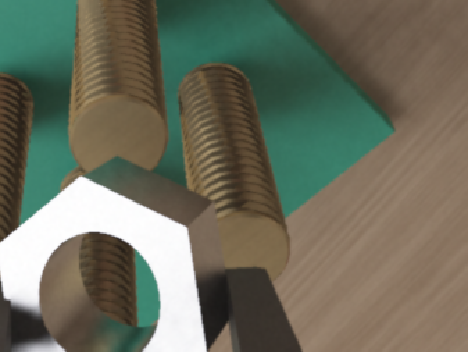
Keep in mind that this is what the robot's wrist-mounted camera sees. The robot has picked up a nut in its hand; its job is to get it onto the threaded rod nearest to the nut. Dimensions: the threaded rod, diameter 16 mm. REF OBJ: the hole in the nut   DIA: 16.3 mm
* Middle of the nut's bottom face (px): [134, 264]
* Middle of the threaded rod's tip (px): [118, 141]
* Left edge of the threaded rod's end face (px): [72, 143]
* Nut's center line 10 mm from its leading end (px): [108, 289]
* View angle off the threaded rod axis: 33 deg
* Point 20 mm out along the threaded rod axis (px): [120, 224]
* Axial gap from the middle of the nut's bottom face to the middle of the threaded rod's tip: 2.26 cm
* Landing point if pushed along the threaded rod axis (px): [130, 166]
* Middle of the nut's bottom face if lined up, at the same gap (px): [120, 236]
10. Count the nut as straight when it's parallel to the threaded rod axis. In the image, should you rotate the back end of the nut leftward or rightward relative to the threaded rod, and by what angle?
Rightward, 20°
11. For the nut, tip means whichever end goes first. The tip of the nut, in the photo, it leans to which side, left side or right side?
right
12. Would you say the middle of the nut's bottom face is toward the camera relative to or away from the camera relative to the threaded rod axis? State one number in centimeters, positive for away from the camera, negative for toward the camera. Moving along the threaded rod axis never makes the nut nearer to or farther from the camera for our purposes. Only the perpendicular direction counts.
0.47
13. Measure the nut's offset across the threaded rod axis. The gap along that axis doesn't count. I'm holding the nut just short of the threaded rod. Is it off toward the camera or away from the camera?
It's off away from the camera.
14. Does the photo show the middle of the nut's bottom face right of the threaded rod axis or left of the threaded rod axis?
Right
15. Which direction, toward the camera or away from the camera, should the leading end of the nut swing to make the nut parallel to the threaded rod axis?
Toward
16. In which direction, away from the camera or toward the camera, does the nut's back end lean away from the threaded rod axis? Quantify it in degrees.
23 deg toward
